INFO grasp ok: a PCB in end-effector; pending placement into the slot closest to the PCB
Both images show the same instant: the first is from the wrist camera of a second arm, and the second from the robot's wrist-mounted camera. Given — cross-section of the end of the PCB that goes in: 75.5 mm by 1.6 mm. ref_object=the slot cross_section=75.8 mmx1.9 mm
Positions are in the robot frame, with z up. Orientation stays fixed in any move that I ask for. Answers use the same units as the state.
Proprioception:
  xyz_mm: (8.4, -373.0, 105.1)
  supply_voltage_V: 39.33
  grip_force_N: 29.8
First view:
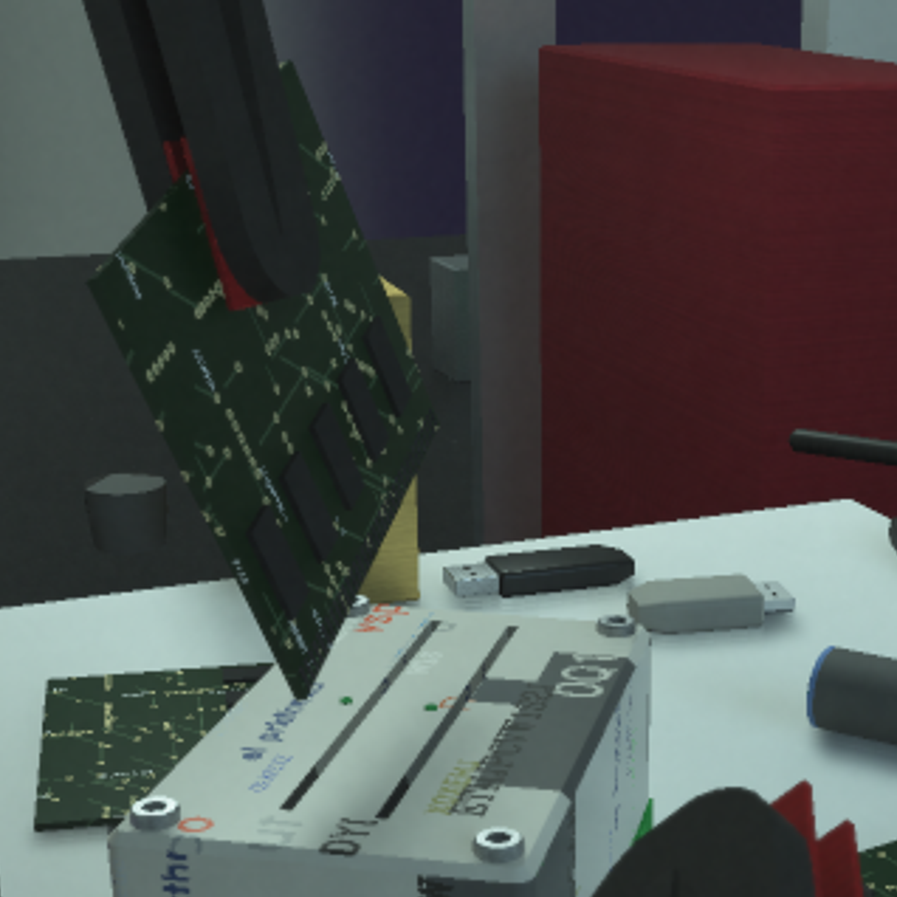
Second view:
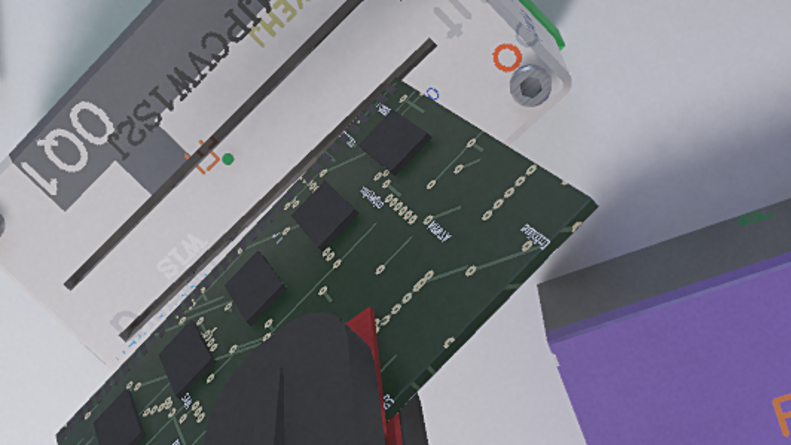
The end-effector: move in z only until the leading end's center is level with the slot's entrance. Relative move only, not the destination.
(0.0, 0.0, -23.5)
